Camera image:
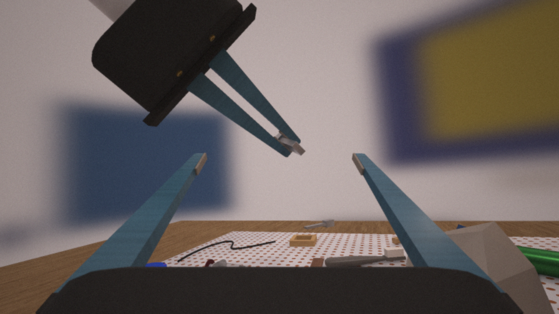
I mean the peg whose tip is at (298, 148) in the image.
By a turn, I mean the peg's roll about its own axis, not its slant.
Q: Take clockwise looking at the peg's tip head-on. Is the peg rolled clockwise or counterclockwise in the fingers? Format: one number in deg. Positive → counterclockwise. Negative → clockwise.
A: -3
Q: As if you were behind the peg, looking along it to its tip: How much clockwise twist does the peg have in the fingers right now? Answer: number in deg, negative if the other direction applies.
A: -3
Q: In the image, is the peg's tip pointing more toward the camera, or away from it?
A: Toward
